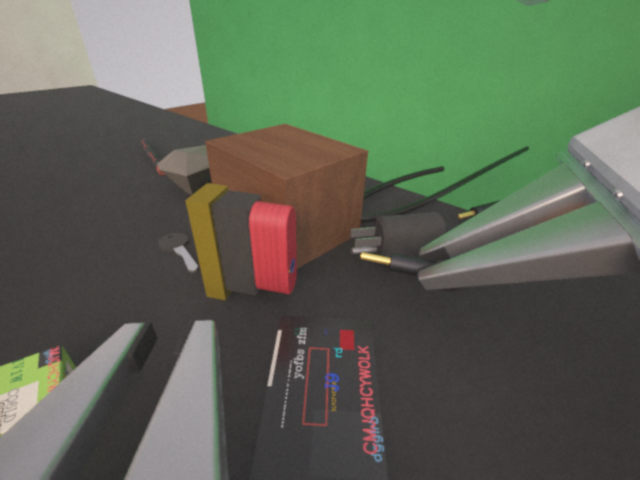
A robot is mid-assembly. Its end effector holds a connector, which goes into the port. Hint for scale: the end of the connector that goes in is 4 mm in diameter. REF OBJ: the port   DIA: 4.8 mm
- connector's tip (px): (360,255)
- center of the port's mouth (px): (292,265)
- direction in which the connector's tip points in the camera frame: [-0.96, -0.20, 0.18]
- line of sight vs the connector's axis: 87°
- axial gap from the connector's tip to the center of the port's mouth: 38.3 mm
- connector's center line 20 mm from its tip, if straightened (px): (394,260)
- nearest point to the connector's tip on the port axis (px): (356,276)
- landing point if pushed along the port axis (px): (299,245)
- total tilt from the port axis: 3°
